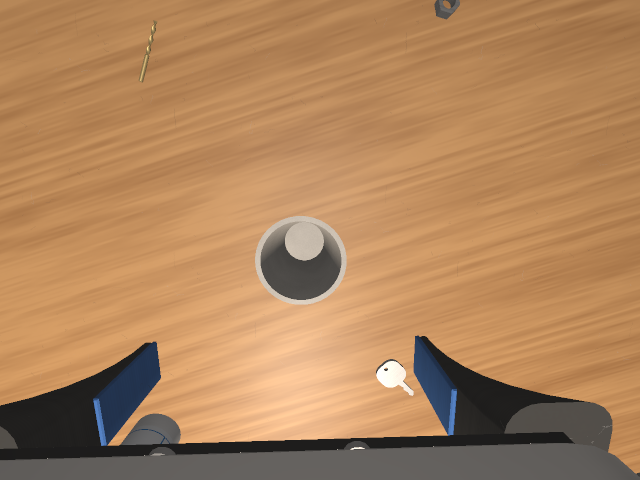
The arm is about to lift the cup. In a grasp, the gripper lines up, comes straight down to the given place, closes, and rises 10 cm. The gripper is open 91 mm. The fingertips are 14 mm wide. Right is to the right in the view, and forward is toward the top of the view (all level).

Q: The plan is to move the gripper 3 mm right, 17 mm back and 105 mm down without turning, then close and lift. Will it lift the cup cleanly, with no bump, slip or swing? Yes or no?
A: No

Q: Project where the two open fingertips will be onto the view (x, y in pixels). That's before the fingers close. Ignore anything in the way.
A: [243, 294] and [367, 292]

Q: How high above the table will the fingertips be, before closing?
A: 65 mm

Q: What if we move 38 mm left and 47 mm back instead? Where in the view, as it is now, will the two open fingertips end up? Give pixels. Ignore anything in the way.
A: [70, 473] and [309, 466]

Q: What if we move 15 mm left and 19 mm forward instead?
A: [109, 311] and [374, 305]

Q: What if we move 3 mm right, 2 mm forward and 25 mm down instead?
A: [197, 320] and [402, 316]

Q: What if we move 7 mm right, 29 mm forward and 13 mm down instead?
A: [187, 270] and [424, 266]

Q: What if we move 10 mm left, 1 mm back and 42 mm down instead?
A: [183, 312] and [365, 308]

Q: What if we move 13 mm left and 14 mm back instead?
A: [125, 395] and [375, 389]

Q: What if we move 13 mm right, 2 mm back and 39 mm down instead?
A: [228, 315] and [412, 311]

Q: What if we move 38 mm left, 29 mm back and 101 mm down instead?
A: [184, 313] and [311, 311]
